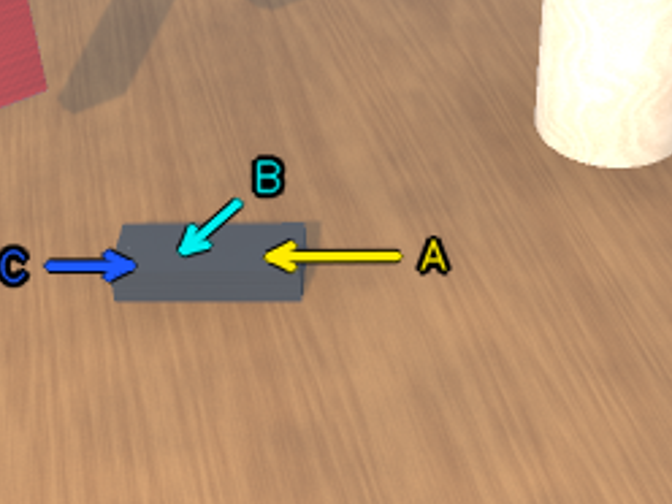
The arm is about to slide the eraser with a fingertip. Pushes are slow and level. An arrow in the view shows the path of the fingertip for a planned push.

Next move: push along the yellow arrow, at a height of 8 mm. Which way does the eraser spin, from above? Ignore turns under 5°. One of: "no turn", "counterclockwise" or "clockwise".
no turn
